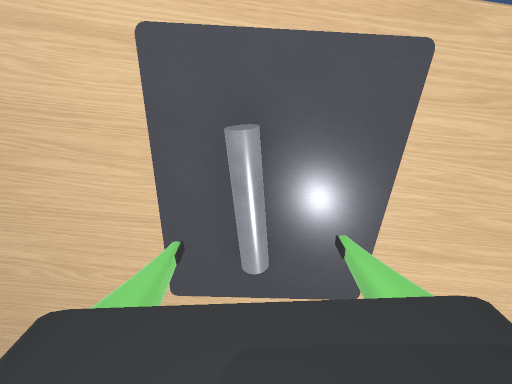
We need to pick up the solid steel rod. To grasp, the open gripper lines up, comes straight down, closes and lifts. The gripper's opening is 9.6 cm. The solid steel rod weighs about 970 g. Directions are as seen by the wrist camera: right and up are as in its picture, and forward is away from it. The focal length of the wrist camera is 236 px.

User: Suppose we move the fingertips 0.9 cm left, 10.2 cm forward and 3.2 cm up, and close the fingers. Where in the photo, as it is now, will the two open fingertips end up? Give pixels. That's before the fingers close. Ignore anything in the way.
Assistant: [204, 193] and [294, 190]

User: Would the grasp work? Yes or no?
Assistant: Yes
